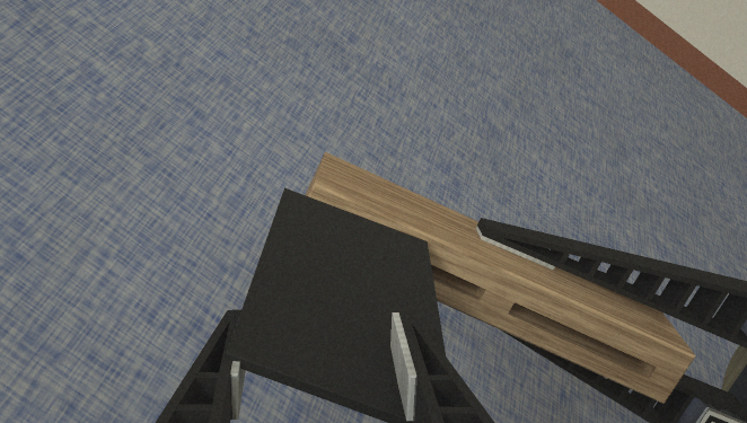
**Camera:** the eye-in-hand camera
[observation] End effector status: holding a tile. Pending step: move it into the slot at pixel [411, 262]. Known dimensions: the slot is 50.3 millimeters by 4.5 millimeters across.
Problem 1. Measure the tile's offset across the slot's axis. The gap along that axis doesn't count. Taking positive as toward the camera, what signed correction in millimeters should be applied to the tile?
-15 mm
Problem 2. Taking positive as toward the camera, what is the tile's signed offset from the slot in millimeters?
+15 mm
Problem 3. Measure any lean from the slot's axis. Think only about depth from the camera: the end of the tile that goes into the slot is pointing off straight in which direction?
Toward the camera
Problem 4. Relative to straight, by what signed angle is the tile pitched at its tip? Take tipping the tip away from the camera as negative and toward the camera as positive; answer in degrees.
+2°
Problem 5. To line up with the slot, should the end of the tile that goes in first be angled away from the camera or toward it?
away
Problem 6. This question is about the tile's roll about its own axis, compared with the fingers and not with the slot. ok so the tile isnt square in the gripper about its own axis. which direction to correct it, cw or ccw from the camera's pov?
ccw
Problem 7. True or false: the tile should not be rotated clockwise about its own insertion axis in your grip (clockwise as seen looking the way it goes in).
True
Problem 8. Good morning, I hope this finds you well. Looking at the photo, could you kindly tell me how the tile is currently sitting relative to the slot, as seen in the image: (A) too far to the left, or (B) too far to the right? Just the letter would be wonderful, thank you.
A
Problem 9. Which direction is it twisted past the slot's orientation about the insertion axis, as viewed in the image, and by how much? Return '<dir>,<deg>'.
counterclockwise,3
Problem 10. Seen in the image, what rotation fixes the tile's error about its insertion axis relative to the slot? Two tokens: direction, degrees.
clockwise 3
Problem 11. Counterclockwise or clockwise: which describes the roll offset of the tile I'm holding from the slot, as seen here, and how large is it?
Counterclockwise, 3°.
